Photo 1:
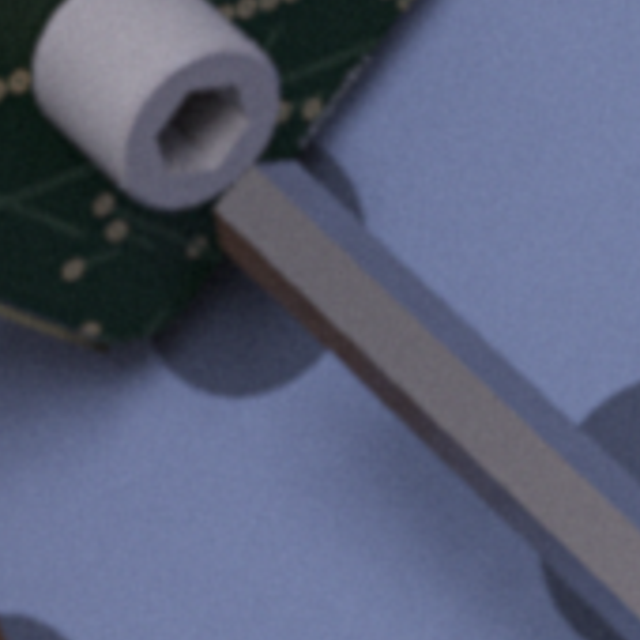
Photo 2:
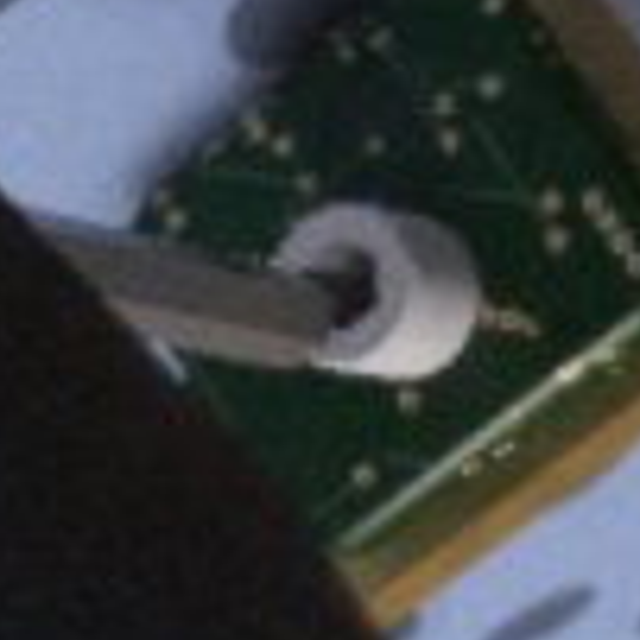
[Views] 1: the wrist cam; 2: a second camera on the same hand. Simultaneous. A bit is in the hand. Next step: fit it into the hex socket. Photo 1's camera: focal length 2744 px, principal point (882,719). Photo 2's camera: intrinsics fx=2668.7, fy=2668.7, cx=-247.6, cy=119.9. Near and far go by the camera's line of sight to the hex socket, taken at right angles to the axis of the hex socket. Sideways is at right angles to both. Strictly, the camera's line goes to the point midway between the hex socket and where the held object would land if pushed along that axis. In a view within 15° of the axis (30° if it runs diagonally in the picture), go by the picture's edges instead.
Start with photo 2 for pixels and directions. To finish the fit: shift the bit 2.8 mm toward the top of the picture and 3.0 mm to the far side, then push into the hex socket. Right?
Not yet. Roll the bit 6.6° counterclockwise, as seen from its rear end. Then make that move, and slide it straight in.
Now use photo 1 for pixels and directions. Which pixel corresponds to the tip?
(254,200)
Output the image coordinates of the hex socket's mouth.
(202,130)
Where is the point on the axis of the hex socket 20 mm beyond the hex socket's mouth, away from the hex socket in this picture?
(421,334)
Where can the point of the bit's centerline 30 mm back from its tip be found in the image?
(617,546)
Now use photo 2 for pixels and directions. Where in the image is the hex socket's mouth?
(339,284)
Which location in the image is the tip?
(297,321)
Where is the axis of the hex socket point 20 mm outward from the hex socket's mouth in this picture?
(165,252)
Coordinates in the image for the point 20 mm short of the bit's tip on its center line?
(107,279)
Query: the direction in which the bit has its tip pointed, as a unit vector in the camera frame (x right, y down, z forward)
[0.69, 0.17, 0.71]
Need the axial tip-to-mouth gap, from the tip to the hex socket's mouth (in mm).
9.1 mm
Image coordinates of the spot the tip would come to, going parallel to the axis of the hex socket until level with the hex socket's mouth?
(372,333)
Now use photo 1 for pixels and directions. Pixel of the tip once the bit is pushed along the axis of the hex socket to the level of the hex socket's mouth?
(156,108)
